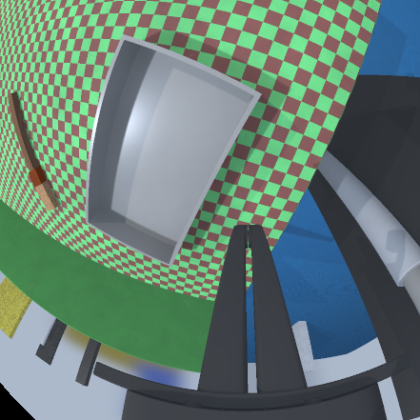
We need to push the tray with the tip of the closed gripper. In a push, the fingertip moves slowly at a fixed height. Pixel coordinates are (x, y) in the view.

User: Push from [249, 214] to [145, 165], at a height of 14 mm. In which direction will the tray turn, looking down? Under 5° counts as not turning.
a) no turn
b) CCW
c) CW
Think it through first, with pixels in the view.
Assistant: In the view, it goes mostly left.
The center of mass is at [150, 165].
The push's line passes through the center of mass.
Pushing left, through the center of mass, slides it with almost no turn.
Answer: a
